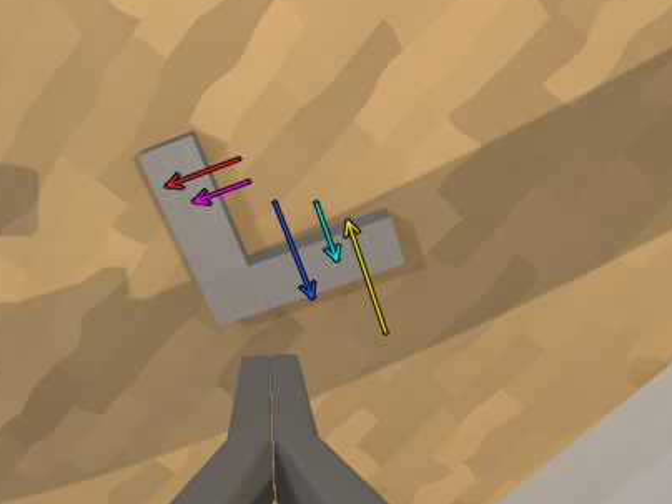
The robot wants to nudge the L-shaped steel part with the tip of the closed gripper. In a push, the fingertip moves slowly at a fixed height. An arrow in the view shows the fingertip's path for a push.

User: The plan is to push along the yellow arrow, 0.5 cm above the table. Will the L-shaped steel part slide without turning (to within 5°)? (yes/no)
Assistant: no
